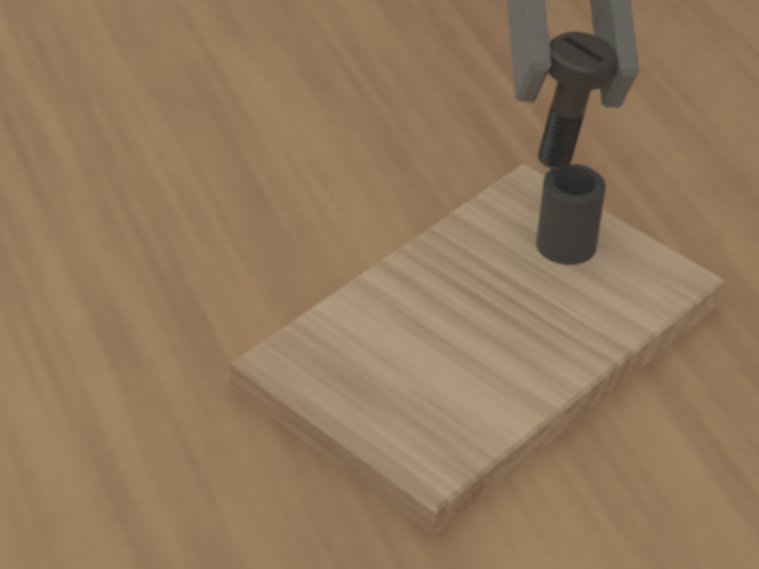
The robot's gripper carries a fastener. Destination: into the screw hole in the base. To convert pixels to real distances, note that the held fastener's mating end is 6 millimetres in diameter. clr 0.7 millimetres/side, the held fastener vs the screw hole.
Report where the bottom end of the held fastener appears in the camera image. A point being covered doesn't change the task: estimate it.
(554, 159)
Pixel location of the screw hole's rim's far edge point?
(576, 168)
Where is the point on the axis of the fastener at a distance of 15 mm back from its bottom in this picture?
(573, 88)
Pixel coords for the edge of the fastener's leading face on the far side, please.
(555, 149)
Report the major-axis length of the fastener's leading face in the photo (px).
34
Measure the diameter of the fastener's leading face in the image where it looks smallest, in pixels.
20
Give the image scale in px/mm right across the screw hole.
5.9
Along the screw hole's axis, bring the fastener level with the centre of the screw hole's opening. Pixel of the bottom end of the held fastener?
(552, 170)
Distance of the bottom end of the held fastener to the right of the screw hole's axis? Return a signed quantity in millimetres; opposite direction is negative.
-3.9
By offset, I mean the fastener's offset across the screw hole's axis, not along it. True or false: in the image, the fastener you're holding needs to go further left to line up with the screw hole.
False
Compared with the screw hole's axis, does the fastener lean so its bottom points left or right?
left
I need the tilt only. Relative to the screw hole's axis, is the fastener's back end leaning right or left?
right
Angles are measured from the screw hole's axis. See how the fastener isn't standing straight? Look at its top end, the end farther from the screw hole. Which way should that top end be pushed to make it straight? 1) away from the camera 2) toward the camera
2
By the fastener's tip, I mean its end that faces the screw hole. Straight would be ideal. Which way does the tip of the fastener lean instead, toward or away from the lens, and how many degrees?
Toward the lens, 1.7°
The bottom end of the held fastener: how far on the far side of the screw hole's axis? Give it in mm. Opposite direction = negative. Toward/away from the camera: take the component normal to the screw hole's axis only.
2.3
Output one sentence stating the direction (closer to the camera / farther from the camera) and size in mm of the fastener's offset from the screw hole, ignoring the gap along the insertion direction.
The fastener is 2.3 mm farther from the camera.
